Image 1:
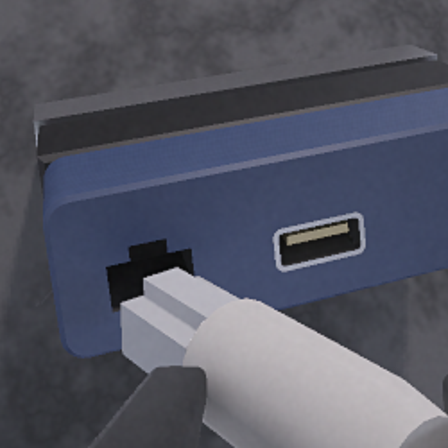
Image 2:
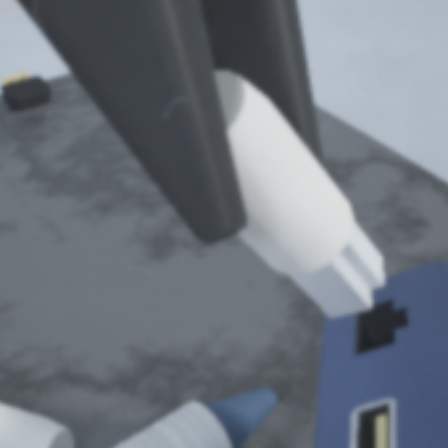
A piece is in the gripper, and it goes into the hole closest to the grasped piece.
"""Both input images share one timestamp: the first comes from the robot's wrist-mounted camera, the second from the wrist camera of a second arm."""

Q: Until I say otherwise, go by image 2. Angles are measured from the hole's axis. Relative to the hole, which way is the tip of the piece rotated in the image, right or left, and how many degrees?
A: Right, 8 degrees
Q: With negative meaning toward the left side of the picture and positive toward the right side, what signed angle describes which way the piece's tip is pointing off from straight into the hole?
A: +8°
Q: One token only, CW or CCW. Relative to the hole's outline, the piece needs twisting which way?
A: CCW
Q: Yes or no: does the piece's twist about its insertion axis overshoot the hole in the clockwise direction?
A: Yes
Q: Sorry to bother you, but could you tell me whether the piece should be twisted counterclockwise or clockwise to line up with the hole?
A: Counterclockwise
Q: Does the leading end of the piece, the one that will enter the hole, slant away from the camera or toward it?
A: away
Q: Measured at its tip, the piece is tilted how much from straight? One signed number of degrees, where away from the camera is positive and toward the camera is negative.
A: +23°
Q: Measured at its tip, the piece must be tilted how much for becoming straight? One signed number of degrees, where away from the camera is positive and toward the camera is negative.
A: -23°
